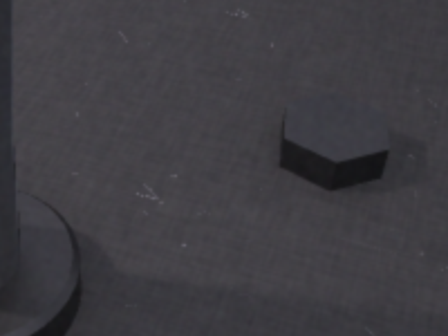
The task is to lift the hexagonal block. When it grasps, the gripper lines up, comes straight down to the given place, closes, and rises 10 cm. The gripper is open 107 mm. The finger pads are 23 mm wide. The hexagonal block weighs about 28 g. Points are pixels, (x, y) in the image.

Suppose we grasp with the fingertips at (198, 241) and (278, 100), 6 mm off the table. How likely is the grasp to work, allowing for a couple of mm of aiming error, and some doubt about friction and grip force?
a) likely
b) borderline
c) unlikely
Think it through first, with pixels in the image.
Way in: clear.
The fingers overlap it by 11 mm from their tips.
They only catch its edge, so the first finger pushes it aside.
Answer: c
